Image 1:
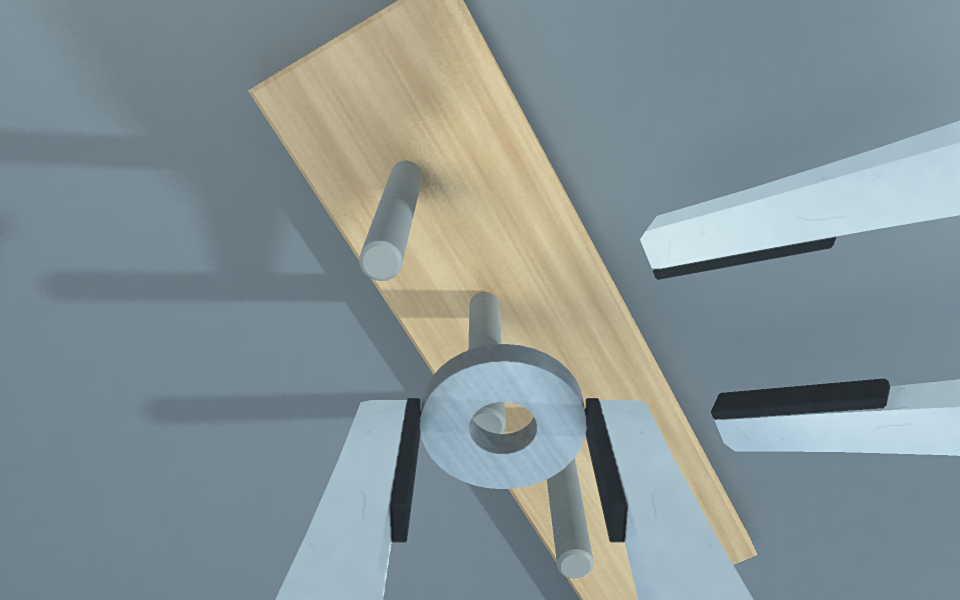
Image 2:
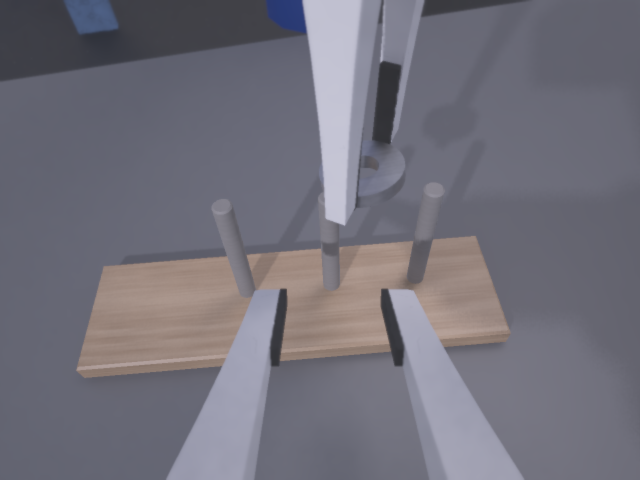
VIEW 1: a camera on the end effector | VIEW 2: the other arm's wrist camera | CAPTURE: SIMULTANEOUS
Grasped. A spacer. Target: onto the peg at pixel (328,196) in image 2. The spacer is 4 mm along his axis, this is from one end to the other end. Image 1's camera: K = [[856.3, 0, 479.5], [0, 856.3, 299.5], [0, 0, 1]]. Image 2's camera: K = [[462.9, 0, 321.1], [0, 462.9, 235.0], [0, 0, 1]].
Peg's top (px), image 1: [485, 426]
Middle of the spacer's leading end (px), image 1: [502, 408]
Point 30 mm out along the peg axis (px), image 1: [487, 548]
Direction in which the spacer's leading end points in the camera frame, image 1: [0.01, -0.53, 0.85]
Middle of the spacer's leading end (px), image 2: [363, 179]
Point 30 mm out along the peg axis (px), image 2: [325, 116]
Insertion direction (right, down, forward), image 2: [0.04, 0.62, 0.78]
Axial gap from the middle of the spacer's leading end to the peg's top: 14 mm
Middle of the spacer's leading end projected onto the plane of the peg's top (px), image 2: [361, 213]
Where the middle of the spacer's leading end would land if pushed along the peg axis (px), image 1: [500, 362]

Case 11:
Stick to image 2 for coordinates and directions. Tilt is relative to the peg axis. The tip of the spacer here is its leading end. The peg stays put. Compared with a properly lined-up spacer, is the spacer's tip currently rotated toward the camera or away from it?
The tip is rotated 4° toward the camera.

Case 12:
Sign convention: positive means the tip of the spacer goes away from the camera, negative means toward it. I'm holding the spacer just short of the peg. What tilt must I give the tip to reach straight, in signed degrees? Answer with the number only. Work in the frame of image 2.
4

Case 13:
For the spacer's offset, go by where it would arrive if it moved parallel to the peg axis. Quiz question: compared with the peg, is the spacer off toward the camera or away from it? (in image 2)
Toward it

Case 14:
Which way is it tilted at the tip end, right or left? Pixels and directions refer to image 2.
right

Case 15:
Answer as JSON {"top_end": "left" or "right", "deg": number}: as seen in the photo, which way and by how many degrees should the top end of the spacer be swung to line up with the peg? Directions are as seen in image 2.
{"top_end": "right", "deg": 8}

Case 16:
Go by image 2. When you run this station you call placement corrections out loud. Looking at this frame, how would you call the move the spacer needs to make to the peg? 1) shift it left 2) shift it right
1

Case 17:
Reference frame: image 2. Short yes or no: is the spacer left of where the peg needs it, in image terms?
No

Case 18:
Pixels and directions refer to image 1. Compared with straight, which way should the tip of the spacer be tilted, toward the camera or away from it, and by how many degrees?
Away from the camera, 9°

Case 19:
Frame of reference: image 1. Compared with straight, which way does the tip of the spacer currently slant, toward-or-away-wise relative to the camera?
Toward the camera
